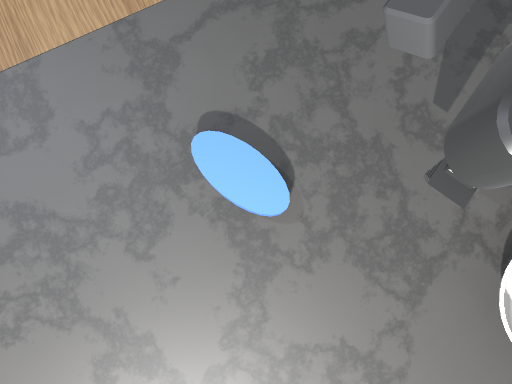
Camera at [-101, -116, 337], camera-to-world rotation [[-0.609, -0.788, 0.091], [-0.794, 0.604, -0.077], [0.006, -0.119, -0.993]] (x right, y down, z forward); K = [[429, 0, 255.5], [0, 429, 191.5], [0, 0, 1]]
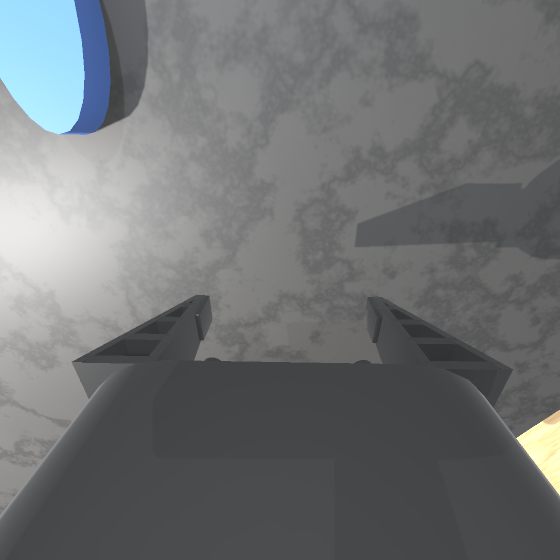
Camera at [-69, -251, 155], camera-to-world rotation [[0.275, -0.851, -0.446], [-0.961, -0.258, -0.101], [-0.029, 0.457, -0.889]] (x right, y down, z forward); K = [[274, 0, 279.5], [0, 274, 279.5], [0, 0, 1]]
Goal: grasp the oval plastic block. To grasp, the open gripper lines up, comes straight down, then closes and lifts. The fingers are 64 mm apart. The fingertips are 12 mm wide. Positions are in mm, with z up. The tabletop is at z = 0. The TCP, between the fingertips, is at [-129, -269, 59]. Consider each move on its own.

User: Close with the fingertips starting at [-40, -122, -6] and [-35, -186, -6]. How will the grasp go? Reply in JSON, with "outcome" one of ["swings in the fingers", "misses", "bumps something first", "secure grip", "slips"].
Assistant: {"outcome": "bumps something first"}

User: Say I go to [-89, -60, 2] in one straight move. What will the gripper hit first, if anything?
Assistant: The oval plastic block

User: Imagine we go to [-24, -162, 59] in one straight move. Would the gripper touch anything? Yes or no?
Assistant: No

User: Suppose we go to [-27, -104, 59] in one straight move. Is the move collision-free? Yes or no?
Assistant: Yes

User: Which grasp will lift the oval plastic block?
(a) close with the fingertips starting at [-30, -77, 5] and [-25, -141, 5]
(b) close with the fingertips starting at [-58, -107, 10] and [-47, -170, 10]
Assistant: (b)

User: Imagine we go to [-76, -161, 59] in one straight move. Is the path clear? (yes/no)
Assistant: yes

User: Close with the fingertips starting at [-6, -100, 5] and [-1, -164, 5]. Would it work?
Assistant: No.

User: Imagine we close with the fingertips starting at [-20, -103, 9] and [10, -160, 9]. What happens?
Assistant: A finger catches its edge, and pushes it aside.
